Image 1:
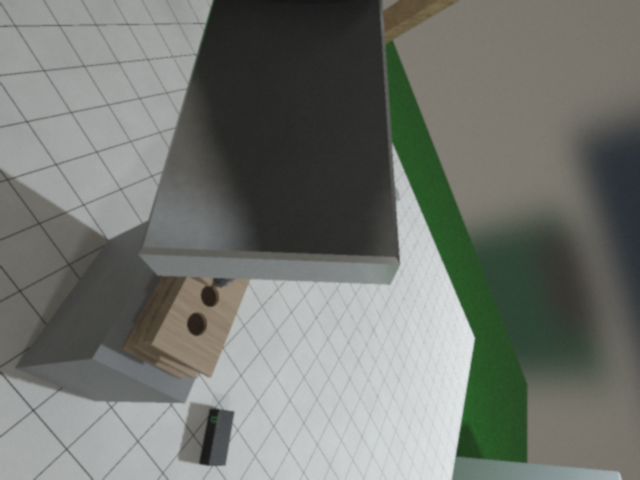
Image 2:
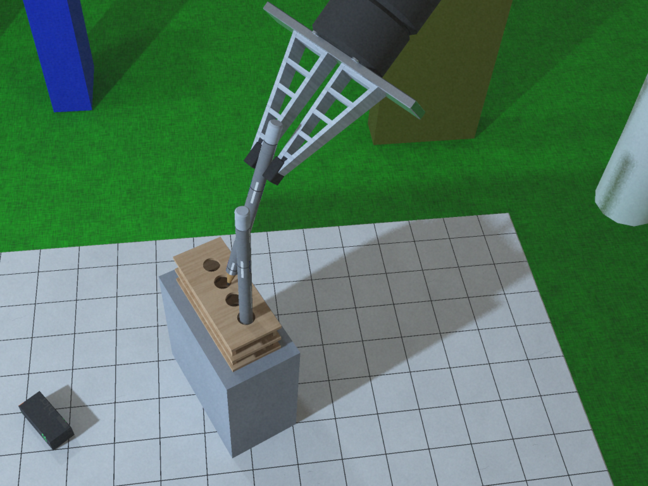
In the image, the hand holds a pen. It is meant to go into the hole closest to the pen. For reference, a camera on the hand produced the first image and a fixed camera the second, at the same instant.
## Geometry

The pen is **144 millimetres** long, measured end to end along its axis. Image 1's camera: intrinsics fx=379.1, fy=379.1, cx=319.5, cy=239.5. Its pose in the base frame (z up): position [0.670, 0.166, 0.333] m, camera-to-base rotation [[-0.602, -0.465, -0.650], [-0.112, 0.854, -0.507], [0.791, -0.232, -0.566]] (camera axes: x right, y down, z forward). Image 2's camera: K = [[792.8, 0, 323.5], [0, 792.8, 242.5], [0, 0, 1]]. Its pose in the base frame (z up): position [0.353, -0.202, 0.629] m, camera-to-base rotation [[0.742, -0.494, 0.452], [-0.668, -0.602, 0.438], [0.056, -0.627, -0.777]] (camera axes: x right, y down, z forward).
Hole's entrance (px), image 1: [210, 296]
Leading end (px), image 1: [211, 287]
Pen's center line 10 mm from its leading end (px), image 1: [218, 282]
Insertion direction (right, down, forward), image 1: [-0.79, 0.23, 0.57]
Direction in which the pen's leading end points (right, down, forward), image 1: [-0.57, 0.37, 0.73]
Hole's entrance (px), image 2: [222, 281]
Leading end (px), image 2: [228, 285]
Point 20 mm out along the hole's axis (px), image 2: [221, 265]
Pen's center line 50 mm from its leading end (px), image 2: [243, 234]
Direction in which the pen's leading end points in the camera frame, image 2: [-0.28, 0.74, 0.61]
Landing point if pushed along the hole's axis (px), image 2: [228, 285]
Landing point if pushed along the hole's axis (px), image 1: [211, 287]
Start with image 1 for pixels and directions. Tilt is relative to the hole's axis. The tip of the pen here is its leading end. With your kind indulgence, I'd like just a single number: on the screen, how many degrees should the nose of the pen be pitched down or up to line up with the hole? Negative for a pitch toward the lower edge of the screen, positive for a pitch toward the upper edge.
+10°
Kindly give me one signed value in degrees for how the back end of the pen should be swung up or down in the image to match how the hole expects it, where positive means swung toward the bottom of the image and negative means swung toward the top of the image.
+10°
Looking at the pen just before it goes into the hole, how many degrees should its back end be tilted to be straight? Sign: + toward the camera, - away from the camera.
-15°
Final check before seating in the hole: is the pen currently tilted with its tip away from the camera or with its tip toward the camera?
It is tilted with its tip 15° away from the camera.
